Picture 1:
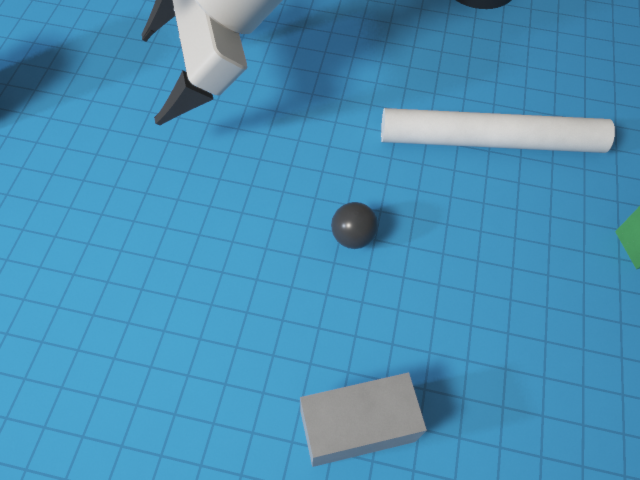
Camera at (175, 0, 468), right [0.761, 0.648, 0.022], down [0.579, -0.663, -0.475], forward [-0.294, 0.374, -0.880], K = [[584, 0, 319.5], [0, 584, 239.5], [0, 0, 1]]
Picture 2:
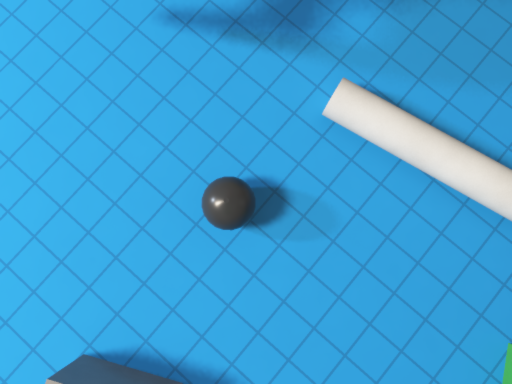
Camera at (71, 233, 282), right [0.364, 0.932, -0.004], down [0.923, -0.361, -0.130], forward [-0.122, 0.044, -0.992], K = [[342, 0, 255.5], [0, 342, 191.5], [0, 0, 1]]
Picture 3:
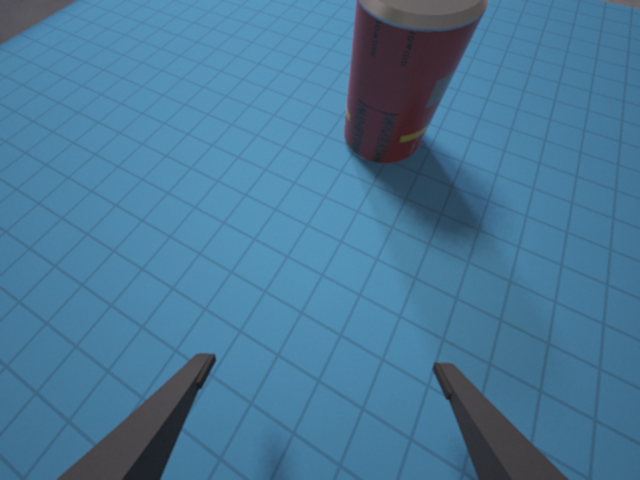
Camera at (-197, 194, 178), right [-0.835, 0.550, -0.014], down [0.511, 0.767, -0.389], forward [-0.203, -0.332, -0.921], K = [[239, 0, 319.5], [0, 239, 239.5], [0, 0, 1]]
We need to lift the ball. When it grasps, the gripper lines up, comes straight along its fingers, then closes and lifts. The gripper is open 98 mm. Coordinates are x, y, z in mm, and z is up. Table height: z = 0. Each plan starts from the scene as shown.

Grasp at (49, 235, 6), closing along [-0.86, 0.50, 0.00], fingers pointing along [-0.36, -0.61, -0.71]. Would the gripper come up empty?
Yes

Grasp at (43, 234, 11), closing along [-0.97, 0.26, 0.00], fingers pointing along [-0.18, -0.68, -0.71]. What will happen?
It slips out as the fingers close.
